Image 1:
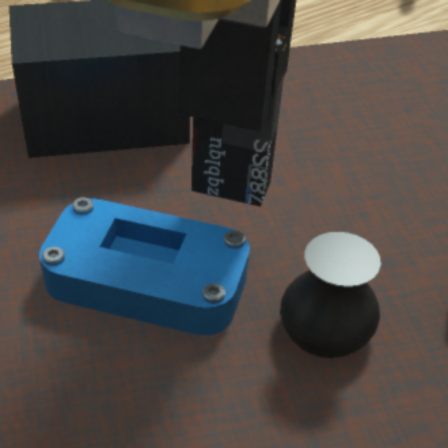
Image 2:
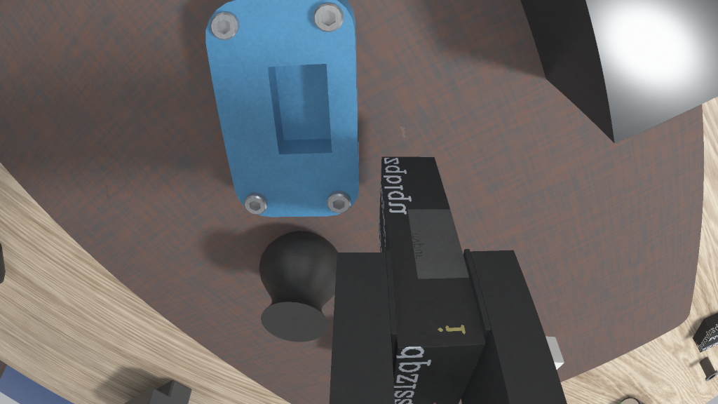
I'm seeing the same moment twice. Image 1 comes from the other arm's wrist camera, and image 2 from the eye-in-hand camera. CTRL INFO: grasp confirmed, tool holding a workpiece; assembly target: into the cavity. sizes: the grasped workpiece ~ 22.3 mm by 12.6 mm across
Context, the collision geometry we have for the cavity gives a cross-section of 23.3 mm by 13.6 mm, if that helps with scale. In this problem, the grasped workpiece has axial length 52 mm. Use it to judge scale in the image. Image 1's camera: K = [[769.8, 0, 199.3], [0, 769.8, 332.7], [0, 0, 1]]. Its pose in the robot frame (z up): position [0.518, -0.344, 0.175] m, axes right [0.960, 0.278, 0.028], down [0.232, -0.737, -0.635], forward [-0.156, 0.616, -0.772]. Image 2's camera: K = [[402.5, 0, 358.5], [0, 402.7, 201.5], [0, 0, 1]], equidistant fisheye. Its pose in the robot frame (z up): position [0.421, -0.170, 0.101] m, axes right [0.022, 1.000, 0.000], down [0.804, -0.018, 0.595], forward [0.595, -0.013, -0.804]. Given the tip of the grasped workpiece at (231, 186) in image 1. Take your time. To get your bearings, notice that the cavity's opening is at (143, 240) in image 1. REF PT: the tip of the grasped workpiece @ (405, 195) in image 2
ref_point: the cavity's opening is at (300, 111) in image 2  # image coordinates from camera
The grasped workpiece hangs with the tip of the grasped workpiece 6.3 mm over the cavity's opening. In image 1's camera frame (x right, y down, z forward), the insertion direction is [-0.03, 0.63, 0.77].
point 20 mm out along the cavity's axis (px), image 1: (141, 188)
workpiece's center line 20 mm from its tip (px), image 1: (235, 133)
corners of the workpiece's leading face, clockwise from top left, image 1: (203, 167), (270, 182), (260, 207), (191, 191)
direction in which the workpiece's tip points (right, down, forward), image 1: [-0.03, 0.63, 0.77]
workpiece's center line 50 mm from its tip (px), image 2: (430, 375)
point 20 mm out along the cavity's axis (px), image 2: (288, 152)
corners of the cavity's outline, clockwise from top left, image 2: (267, 67), (326, 63), (331, 152), (279, 154)
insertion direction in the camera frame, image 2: [0.00, -0.59, 0.80]
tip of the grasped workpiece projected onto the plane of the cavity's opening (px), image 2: (403, 181)
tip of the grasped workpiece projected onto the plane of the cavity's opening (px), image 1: (230, 202)

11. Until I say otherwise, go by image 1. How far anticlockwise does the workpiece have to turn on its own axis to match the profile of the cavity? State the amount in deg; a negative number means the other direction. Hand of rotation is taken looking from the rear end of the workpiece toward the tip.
1.3

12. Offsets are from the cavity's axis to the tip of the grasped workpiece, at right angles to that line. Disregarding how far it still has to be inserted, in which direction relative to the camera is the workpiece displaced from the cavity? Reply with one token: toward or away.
away

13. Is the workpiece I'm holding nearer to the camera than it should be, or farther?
It's farther than it should be.

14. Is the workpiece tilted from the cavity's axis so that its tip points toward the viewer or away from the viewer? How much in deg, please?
0.0°

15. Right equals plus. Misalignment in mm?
27 mm

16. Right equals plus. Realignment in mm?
-27 mm

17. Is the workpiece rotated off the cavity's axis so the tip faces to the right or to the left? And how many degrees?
0.0°

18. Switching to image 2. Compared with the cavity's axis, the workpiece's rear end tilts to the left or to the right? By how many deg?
0.0°

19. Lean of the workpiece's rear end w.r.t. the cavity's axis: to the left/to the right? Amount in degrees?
0.0°
